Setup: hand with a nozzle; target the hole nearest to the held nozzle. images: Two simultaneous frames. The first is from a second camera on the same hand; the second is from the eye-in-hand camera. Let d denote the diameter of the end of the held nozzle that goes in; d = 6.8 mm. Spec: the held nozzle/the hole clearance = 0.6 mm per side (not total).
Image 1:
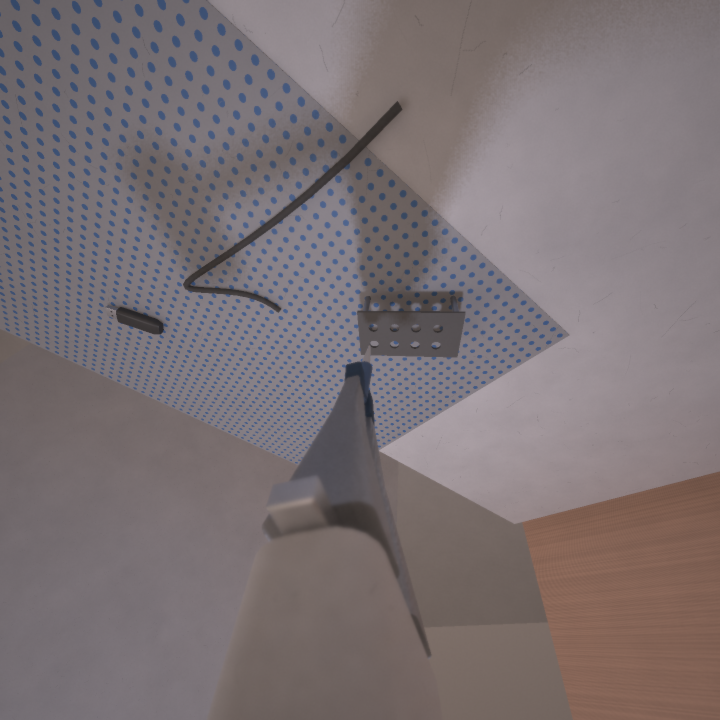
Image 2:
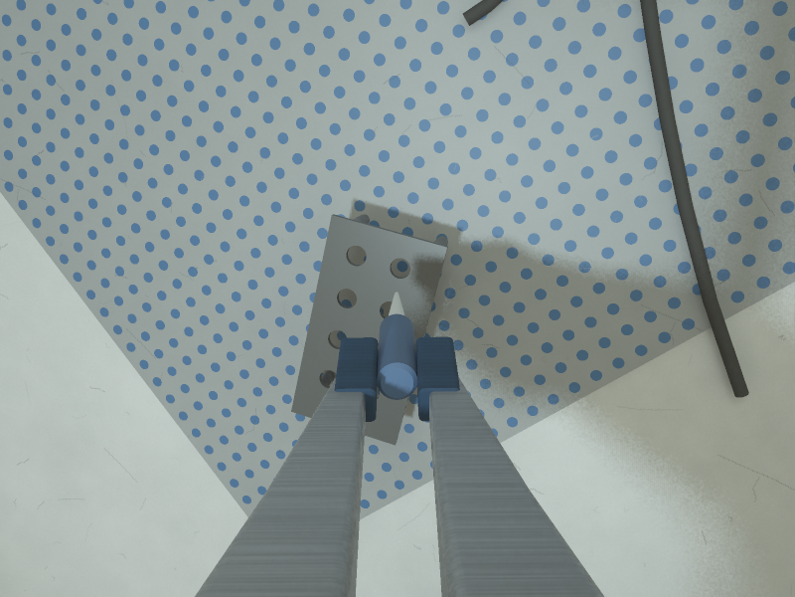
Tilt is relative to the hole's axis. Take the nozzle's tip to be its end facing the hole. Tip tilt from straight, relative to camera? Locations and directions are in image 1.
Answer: 13° away from the camera.

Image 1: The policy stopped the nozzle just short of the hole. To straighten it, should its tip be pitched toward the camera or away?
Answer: Its tip should be pitched toward the camera.
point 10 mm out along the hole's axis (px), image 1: [372, 335]
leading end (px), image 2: [396, 293]
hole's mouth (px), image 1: [373, 327]

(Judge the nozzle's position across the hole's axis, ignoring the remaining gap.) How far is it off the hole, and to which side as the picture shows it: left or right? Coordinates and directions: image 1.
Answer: 0.8 mm to the left

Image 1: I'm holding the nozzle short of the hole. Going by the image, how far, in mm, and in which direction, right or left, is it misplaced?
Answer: 0.8 mm, left
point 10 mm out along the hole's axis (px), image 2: [394, 274]

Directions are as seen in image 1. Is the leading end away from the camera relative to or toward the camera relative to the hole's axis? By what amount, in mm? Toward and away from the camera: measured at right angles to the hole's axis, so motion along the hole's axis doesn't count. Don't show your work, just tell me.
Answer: toward, 5.5 mm

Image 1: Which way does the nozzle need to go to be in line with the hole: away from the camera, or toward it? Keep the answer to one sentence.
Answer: It needs to go away from the camera.
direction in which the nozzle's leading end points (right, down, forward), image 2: [0.00, -0.33, 0.94]
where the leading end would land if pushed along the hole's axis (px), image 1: [373, 322]
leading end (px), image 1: [369, 346]
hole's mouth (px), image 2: [400, 268]
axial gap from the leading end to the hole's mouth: 30.9 mm
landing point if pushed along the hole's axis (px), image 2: [414, 272]
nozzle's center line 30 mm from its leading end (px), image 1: [365, 365]

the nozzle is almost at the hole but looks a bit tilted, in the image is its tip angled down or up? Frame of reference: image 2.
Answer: its tip is angled up.
